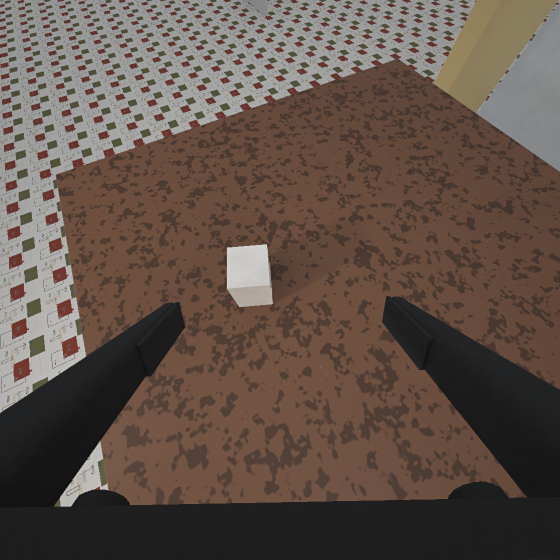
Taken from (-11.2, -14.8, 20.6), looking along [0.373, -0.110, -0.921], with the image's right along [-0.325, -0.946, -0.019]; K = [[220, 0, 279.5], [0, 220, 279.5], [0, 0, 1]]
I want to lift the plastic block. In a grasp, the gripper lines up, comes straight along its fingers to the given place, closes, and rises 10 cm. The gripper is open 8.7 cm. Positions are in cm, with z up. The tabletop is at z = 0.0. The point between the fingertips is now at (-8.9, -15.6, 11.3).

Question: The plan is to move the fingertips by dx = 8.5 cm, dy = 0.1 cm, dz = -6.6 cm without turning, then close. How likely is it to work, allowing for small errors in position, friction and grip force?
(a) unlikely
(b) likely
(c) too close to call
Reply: c

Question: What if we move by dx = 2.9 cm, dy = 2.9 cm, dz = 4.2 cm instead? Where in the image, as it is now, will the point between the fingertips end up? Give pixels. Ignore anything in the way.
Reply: (155, 216)

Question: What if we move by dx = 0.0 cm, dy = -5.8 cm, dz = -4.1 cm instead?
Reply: (369, 298)
